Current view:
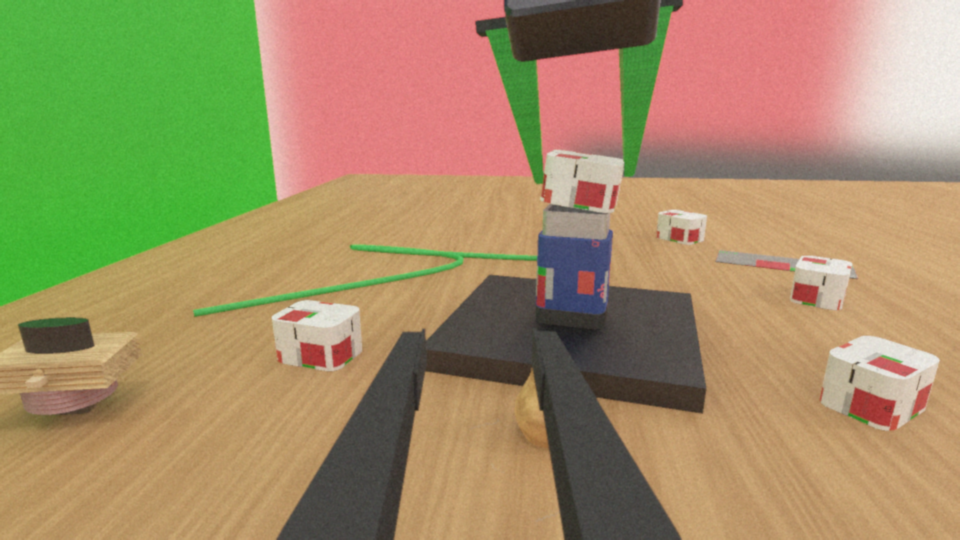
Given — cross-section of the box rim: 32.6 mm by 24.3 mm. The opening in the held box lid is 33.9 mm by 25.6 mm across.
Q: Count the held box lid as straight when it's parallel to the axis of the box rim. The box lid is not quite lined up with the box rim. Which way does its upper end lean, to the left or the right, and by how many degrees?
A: To the right, 6°

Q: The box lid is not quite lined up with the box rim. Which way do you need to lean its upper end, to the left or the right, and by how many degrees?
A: To the left, 6°
